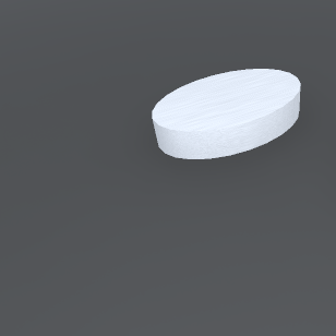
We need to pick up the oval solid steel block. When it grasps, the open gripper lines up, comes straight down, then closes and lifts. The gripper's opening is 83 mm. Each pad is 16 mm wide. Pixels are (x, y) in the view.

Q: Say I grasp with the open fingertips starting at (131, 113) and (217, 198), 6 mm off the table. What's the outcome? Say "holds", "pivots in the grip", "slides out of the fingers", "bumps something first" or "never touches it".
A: slides out of the fingers
